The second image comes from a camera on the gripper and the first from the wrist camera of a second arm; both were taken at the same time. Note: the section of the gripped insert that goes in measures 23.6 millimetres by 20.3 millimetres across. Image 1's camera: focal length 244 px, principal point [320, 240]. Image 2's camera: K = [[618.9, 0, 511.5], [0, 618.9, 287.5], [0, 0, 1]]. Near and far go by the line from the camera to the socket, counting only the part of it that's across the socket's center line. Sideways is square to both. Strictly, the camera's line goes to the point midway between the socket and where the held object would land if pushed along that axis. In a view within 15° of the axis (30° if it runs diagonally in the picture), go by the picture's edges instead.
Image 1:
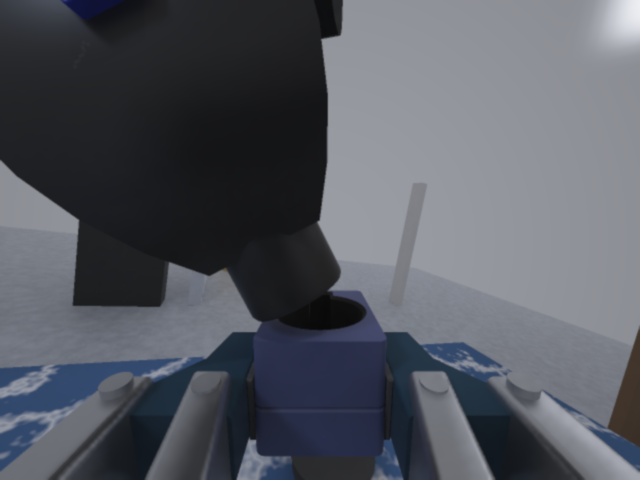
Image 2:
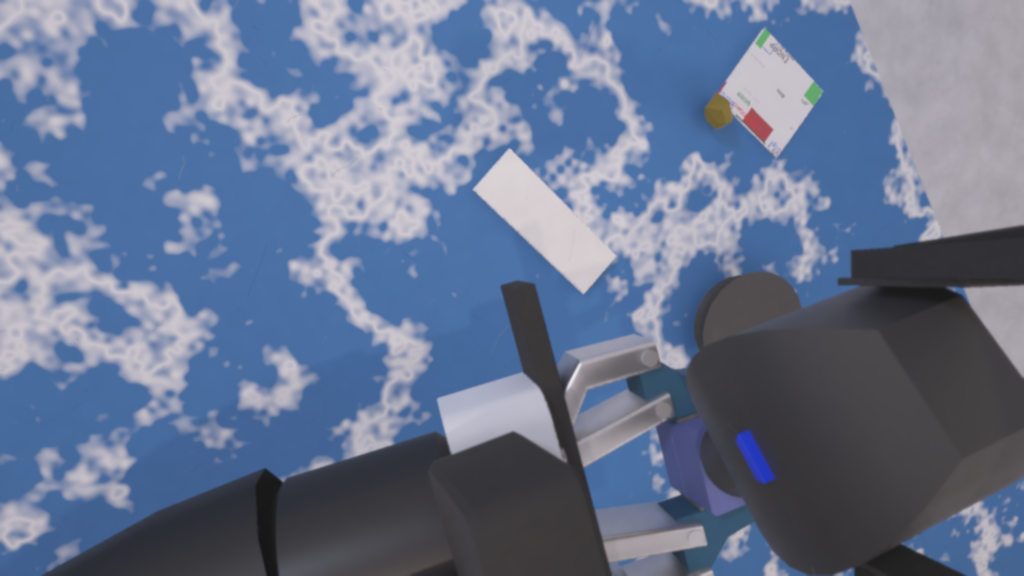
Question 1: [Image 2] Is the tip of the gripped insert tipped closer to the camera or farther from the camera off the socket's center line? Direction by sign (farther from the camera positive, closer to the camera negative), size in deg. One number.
+18
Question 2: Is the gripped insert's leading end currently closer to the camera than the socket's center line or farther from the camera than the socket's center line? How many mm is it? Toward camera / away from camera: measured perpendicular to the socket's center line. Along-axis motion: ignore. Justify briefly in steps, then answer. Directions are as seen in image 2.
Image 2: tip at [735, 458], socket at [751, 455]
Image 1: tip at [299, 293], socket at [320, 309]
Let g be the gap along the axis, d the offset away from image 2's camera, and s the offset downward in image 2
s ≈ 2.5 mm
In image 2 it looks -3.3 mm out along the axis: 0.62 g + 0.78 d - 0.01 s = -3.3
In image 1 it looks 3.1 mm out along the axis: 0.93 g + 0.27 d - 0.23 s = 3.1
Solving: g = 6.7 mm, d = -9.5 mm
So: closer, 9.5 mm
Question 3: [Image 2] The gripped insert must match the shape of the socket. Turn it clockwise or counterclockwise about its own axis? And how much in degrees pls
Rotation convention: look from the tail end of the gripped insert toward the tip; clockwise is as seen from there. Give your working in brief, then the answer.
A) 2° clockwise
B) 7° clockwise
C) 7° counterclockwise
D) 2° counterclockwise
Across its tip, its midline runs from [717, 424] to [754, 493]
Matched to the socket, that would run from [719, 423] to [753, 493]
So it's rolled about 2° counterclockwise
So: A
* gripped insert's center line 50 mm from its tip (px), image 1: [180, 67]
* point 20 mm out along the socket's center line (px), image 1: [320, 228]
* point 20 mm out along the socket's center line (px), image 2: [802, 478]
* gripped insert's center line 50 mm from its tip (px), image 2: [850, 414]
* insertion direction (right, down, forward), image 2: [-0.25, -0.02, 0.97]
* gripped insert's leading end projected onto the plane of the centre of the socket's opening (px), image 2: [721, 451]
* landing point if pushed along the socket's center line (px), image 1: [299, 324]
